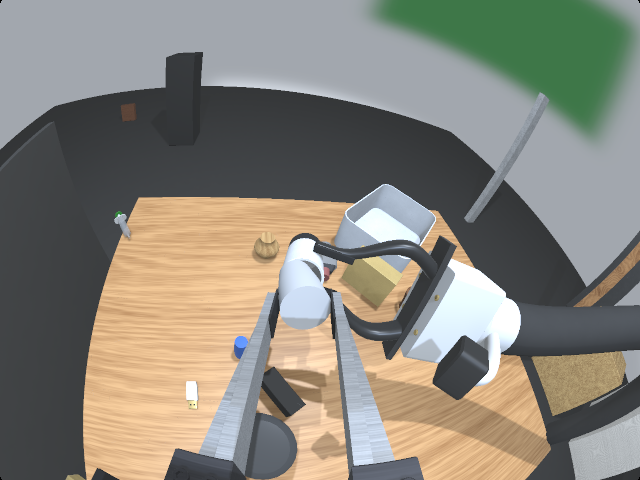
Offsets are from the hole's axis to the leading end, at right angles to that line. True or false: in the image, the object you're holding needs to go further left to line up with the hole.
False
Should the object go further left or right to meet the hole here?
right
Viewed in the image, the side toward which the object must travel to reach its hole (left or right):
Right
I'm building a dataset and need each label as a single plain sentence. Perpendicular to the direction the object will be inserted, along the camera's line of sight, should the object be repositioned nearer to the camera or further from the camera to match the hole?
It should be repositioned further from the camera.
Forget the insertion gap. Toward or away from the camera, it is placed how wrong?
Too much toward the camera
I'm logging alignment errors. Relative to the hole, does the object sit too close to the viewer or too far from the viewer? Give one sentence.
It sits too close to the viewer.
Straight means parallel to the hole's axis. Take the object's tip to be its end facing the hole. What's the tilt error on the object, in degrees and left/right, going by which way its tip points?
12° left
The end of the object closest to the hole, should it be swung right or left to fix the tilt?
It should be swung right.
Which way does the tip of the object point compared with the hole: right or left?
Left
